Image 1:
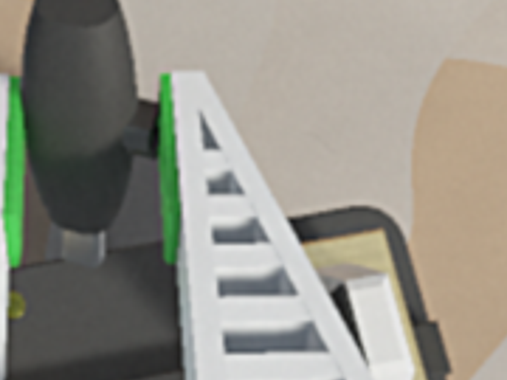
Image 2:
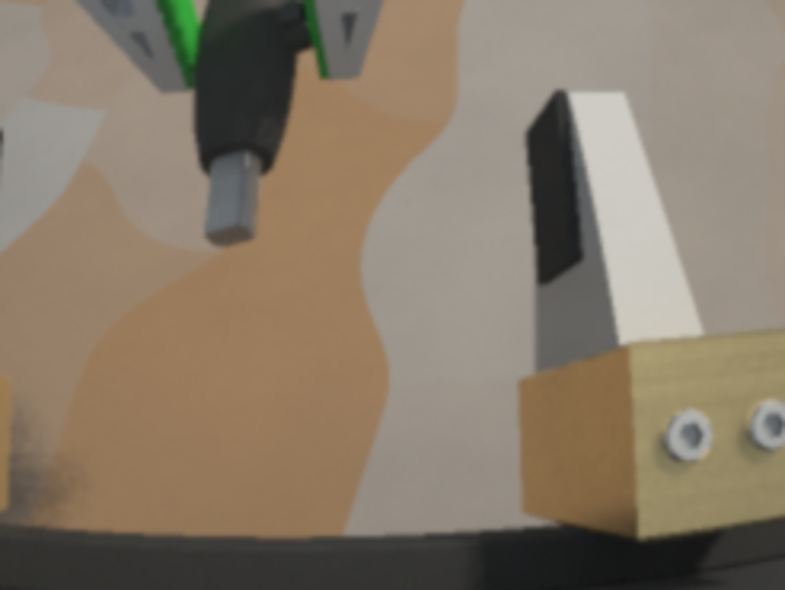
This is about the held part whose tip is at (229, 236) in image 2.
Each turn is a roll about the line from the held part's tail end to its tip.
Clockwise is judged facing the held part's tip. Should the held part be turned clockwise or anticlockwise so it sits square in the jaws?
Clockwise
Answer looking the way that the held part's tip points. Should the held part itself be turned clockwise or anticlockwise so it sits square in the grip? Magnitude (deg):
19° anticlockwise
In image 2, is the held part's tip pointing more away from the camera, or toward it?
Toward
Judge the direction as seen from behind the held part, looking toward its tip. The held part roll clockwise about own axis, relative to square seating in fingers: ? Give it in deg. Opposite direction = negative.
19
